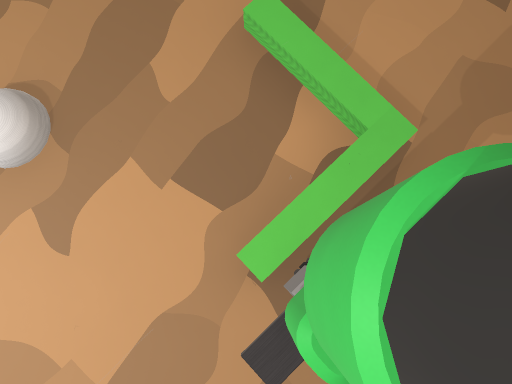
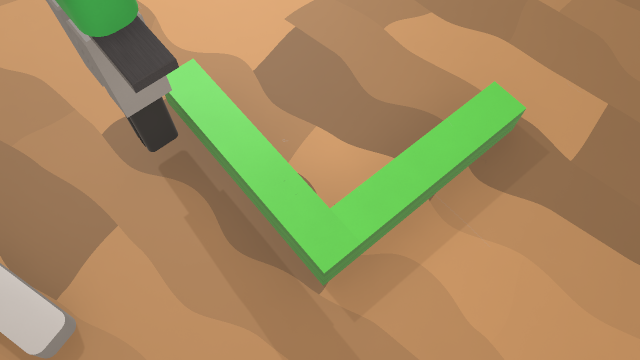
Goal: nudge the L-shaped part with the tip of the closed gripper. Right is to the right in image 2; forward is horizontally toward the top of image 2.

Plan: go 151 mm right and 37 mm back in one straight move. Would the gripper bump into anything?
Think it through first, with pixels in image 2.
Path of the gripper's tip: (158, 135) to (407, 190)
Height above the table: 18 mm to 18 mm
After 19 mm, a finger hits the L-shaped part at (199, 130).
Answer: Yes
